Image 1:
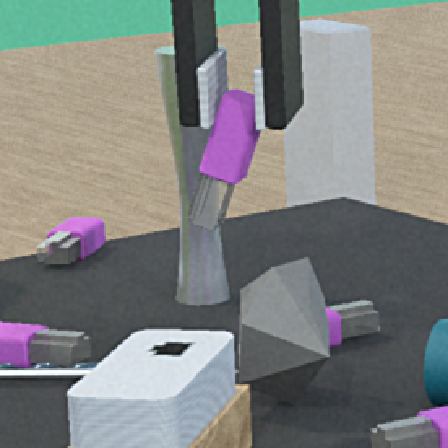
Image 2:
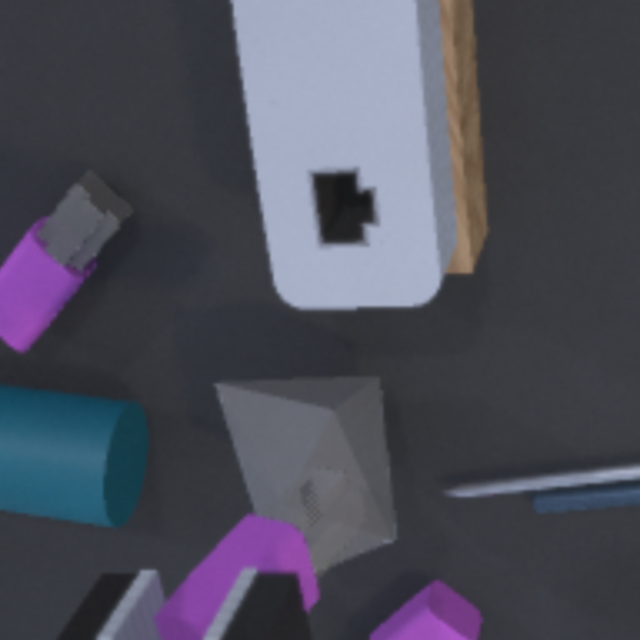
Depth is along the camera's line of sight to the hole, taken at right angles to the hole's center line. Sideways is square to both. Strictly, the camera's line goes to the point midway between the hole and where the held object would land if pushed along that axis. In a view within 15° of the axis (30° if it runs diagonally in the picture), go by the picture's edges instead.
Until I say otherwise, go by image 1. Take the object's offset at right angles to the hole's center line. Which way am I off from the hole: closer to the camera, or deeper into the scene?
Deeper into the scene.
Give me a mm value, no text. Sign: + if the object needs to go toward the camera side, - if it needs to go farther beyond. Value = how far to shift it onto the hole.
36
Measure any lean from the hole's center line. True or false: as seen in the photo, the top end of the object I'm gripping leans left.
False
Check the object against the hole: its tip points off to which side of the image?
Left
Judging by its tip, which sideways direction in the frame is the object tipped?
Left
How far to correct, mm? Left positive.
11 mm
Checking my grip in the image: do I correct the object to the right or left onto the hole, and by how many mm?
Left, 11 mm
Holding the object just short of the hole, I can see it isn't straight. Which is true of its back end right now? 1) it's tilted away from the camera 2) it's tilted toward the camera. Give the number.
2
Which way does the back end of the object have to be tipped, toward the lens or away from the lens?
Away from the lens
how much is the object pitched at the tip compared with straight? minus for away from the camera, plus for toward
-5°
